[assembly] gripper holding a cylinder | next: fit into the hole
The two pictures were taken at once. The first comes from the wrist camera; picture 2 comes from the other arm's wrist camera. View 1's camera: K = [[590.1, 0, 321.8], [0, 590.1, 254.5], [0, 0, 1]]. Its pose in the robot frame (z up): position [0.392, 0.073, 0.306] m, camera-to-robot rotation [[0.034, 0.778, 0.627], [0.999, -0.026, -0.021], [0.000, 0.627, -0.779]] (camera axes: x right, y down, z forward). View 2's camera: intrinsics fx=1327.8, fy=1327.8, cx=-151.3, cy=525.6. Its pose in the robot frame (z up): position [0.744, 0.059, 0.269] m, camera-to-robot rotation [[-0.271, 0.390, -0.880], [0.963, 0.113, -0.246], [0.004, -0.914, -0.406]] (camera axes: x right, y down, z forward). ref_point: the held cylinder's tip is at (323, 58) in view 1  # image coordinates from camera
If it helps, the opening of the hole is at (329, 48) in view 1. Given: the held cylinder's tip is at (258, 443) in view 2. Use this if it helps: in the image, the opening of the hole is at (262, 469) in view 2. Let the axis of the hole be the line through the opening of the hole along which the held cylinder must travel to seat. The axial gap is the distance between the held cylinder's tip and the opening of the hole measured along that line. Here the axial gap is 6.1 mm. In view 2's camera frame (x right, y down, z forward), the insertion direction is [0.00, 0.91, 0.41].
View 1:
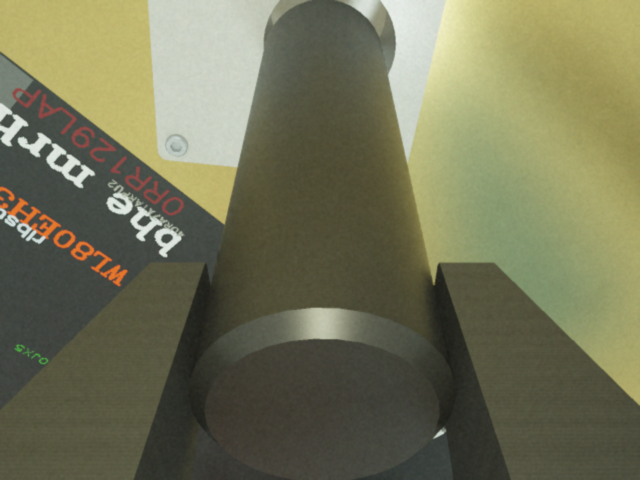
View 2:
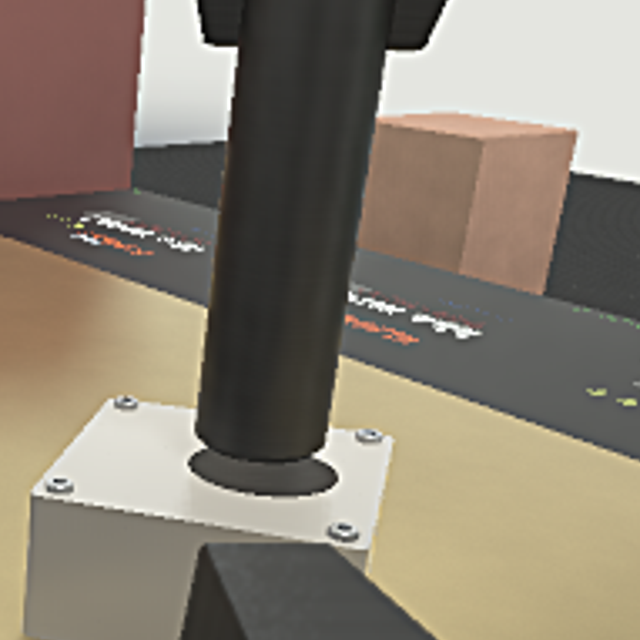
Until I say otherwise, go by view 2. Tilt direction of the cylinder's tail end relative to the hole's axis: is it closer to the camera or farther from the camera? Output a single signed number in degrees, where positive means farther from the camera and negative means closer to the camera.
0

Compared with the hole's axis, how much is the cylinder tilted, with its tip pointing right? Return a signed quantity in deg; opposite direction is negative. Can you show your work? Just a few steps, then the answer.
Tip at (258, 443)
50 mm back along its center line: (287, 222)
If it were straight, that would be at (288, 222)
The difference has a component of 0.6 px left
At about 4.92 px/mm, that's 0.6 / 4.92 = 0.1 mm
Its tail end leans asin(0.1 / 50) = 0° that way
=> 0

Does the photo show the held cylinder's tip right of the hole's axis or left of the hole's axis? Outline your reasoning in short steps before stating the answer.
Tip at (258, 443), hole at (262, 469)
Gap along the axis ≈ 6.1 mm
Pushed straight in, it lands at (254, 468)
Its miss has a component of 7.5 px left
Scale that way ≈ 4.55 px/mm
Offset = 7.5 / 4.55 = 1.6 mm
=> left
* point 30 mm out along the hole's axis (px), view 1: (331, 98)
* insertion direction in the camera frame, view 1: [0.00, -0.63, 0.78]
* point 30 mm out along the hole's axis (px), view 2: (279, 342)
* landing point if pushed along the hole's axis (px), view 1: (323, 49)

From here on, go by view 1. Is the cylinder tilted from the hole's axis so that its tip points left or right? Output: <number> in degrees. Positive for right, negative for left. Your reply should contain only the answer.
0
